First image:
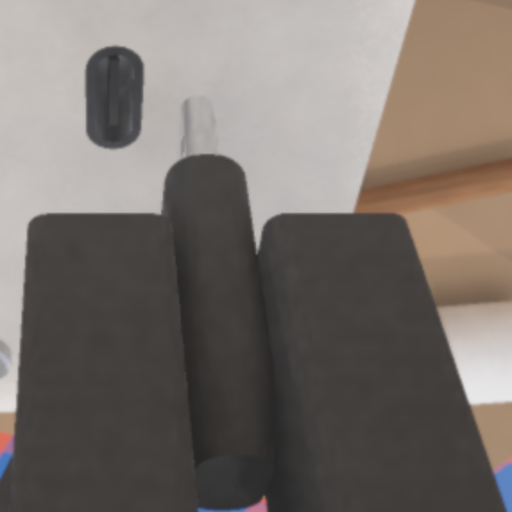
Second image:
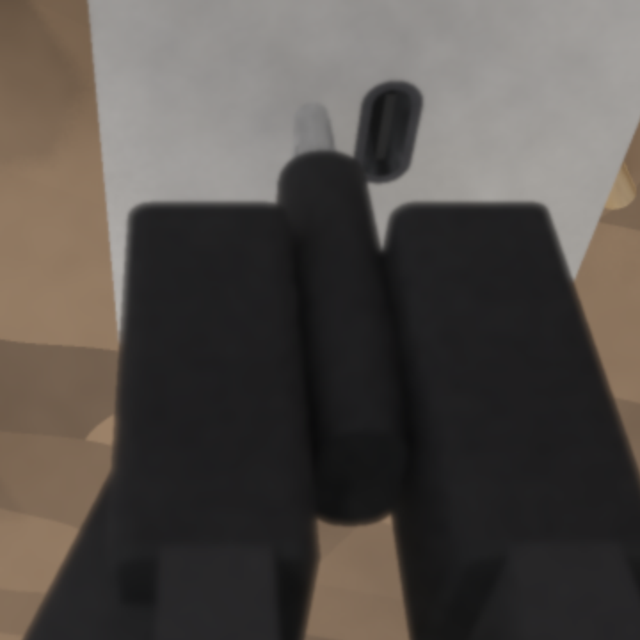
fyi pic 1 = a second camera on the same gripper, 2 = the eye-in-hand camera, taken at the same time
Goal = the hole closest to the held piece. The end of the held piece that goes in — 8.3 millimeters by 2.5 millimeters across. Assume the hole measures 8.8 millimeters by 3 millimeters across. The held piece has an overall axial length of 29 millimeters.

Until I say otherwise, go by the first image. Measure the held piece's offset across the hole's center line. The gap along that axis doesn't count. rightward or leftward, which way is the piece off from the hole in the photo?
rightward

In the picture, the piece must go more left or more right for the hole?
More left

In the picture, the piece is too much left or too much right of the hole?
Too much right

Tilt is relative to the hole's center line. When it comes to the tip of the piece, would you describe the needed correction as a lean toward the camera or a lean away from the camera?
Away

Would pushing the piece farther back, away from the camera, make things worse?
Yes
